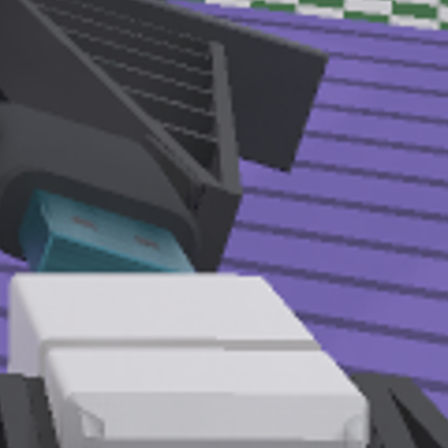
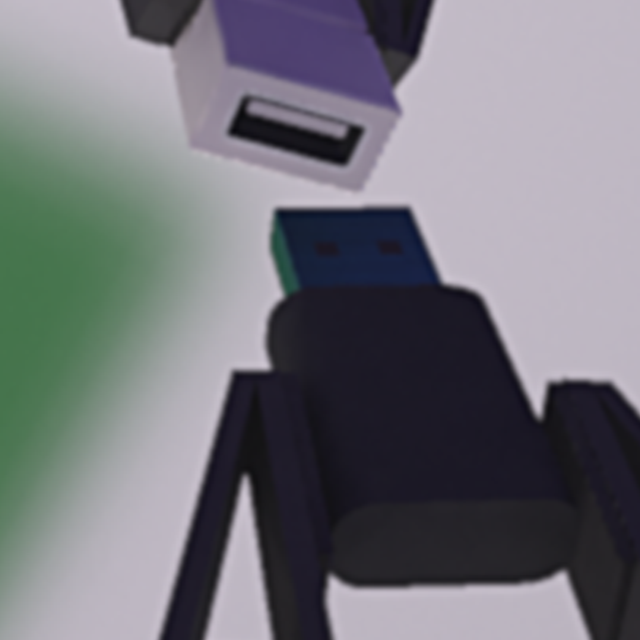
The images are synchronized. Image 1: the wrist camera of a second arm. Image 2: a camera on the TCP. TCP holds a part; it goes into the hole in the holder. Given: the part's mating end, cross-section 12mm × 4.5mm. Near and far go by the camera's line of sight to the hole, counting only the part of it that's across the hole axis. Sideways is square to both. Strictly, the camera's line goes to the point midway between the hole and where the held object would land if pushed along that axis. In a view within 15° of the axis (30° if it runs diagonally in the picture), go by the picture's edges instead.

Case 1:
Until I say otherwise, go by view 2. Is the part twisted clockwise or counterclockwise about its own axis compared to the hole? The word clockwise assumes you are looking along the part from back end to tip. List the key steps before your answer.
Across its tip, its midline runs from (270, 226) to (408, 224)
Matched to the hole, that would run from (275, 210) to (402, 240)
So it's rolled about 17° counterclockwise
=> Counterclockwise
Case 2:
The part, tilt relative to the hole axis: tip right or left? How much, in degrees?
Left, 2 degrees
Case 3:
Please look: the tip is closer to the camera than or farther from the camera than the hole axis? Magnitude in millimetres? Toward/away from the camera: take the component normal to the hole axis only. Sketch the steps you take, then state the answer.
View 2: tip at (339, 225), hole at (295, 131)
View 1: tip at (117, 282), hole at (135, 344)
Let g be the gap along the axis, d the offset away from view 2's camera, and s the offset to the right in view 2
s ≈ 1.2 mm
In view 2 it looks 8.6 mm out along the axis: 0.59 g + 0.81 d - 0.01 s = 8.6
In view 1 it looks 1.2 mm across the axis (right is positive): 0.93 d + 0.38 s = 1.2
Solving: g = 13.5 mm, d = 0.8 mm
=> Farther, 0.8 mm
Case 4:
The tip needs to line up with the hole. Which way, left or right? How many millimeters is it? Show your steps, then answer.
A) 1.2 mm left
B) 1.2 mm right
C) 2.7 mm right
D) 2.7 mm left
Tip at (339, 225), hole at (295, 131)
Gap along the axis ≈ 13.5 mm
Pushed straight in, it lands at (310, 134)
Its miss has a component of 12.9 px right
Scale that way ≈ 10.85 px/mm
Offset = 12.9 / 10.85 = 1.2 mm
=> A
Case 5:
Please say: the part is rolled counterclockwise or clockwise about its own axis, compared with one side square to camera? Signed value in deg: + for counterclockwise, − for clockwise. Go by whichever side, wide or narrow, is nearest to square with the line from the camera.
-22
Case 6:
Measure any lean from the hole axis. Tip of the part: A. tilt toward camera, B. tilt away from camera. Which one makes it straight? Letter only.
B
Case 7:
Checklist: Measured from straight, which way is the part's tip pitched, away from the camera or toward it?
The tip is pitched 2° toward the camera.
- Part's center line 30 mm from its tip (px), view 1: (65, 173)
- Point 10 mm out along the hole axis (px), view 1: (107, 297)
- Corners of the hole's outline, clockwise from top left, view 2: (243, 92), (367, 127), (346, 168), (223, 135)
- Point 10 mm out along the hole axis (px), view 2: (315, 197)
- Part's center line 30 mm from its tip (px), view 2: (439, 502)
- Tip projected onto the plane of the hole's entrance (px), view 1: (156, 345)
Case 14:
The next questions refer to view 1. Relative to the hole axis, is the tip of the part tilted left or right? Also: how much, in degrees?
Left, 2 degrees
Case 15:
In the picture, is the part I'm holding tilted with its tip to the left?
Yes
